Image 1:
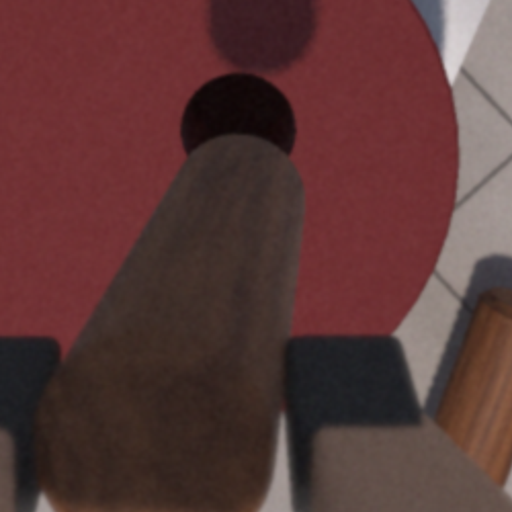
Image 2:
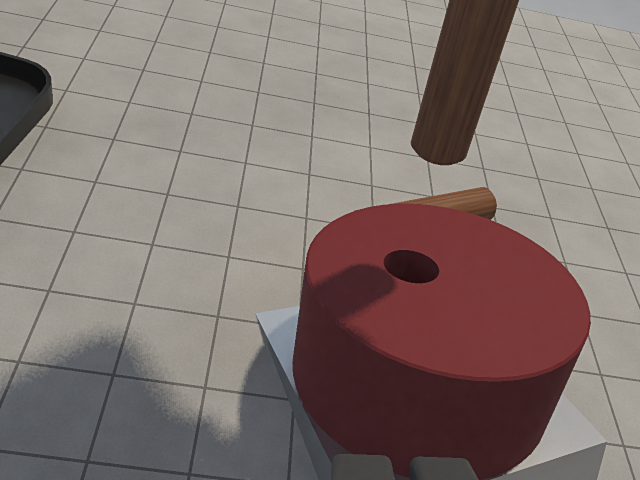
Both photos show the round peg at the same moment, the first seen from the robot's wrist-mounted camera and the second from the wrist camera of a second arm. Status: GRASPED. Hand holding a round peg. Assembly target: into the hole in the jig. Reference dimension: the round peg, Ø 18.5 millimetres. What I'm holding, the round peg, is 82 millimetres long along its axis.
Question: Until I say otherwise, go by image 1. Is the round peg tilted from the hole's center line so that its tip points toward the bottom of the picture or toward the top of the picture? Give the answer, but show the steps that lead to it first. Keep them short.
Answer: Tip at (239, 197)
50 mm back along its center line: (198, 316)
If it were straight, that would be at (242, 338)
The difference has a component of 21.7 px toward the top of the picture
At about 9.67 px/mm, that's 21.7 / 9.67 = 2.2 mm
Its tail end leans asin(2.2 / 50) = 3° that way, so its tip points toward the bottom of the picture
Answer: down
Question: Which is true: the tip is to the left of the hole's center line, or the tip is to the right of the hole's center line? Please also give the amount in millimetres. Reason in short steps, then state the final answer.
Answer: Tip at (239, 197), hole at (238, 129)
Gap along the axis ≈ 45.9 mm
Pushed straight in, it lands at (238, 124)
Its miss has a component of 0.0 px to the left
Scale that way ≈ 5.68 px/mm
Offset = 0.0 / 5.68 = 0.0 mm
Answer: 0.0 mm
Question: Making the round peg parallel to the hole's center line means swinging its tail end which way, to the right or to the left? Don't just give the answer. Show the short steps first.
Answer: Tip at (239, 197)
50 mm back along its center line: (198, 316)
If it were straight, that would be at (242, 338)
The difference has a component of 43.5 px to the left
At about 10.09 px/mm, that's 43.5 / 10.09 = 4.3 mm
Its tail end leans asin(4.3 / 50) = 5° that way, so its tip points to the right
Answer: right
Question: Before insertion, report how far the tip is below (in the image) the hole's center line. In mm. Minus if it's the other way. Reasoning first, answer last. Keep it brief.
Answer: Tip at (239, 197), hole at (238, 129)
Gap along the axis ≈ 45.9 mm
Pushed straight in, it lands at (238, 124)
Its miss has a component of 5.6 px toward the top of the picture
Scale that way ≈ 5.56 px/mm
Offset = 5.6 / 5.56 = 1.0 mm
Answer: -1.0
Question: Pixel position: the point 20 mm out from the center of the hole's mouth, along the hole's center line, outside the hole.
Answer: (238, 158)
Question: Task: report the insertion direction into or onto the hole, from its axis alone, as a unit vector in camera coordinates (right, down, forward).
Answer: [-0.02, -0.13, 0.99]
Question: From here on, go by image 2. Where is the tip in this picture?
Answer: (437, 153)
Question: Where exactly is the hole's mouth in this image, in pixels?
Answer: (411, 266)
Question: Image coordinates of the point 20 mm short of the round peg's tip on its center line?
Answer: (454, 97)
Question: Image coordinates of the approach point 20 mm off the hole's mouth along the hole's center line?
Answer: (422, 219)
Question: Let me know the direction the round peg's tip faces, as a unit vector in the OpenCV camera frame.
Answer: [-0.15, 0.77, 0.62]
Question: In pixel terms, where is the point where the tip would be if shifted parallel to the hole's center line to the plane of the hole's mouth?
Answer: (409, 267)
